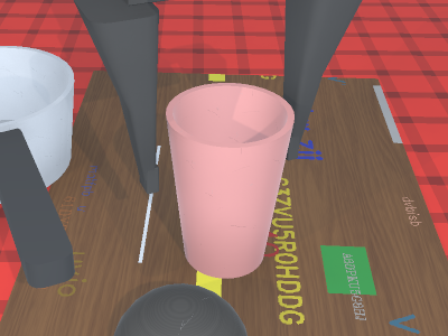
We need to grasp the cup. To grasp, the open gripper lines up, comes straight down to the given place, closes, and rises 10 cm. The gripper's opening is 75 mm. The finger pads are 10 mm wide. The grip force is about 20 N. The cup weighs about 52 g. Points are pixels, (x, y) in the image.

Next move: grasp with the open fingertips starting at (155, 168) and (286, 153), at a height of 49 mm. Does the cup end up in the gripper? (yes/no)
yes
